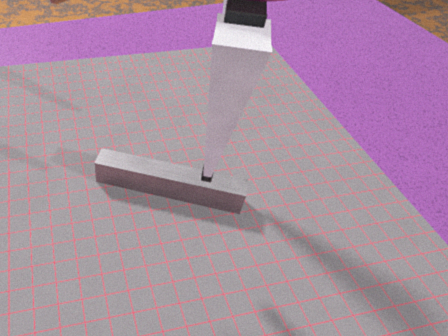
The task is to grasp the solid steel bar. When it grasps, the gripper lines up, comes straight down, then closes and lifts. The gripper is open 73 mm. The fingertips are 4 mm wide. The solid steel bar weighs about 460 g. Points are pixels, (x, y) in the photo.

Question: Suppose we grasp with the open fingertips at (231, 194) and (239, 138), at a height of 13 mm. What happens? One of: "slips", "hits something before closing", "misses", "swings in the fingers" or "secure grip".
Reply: hits something before closing
